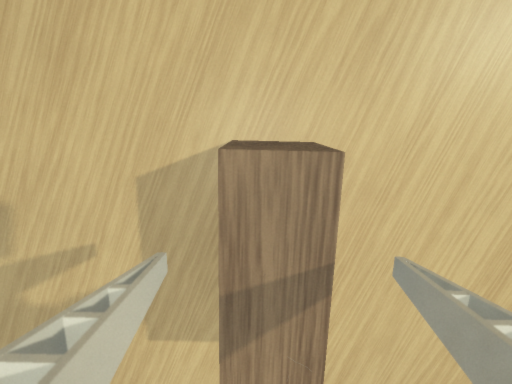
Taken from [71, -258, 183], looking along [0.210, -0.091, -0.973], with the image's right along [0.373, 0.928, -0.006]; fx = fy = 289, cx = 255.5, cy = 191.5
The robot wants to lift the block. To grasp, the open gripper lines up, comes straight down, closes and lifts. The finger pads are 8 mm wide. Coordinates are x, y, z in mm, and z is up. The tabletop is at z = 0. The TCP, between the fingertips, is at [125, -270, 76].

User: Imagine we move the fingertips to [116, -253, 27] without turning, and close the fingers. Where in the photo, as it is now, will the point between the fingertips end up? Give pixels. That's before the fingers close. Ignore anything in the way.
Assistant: [295, 197]

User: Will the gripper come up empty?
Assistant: No.

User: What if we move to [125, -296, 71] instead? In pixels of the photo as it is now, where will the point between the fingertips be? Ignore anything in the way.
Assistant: [222, 279]

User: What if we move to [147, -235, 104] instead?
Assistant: [417, 328]

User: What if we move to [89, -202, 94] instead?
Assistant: [457, 110]

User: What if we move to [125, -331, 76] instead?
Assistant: [145, 313]

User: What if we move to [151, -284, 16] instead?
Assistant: [266, 259]

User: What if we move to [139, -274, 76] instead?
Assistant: [282, 294]
